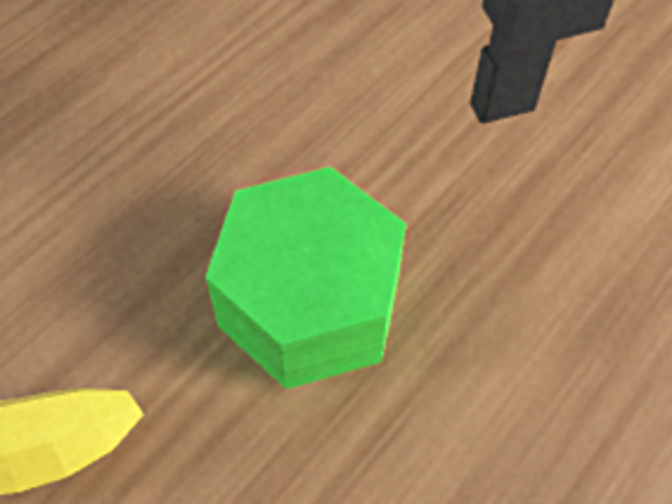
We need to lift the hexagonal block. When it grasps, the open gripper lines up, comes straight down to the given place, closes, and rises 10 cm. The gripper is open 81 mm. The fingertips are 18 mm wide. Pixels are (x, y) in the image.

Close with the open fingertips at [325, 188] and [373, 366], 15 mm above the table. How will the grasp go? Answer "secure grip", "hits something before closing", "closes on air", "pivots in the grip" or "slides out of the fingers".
secure grip
